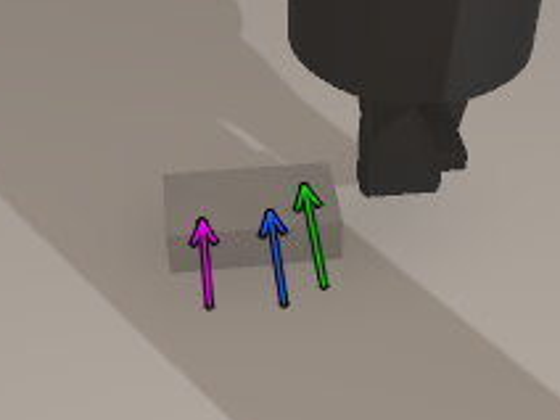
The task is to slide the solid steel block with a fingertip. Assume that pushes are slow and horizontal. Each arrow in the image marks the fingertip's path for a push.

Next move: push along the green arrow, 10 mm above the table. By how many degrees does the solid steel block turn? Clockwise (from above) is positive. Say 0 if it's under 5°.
-47
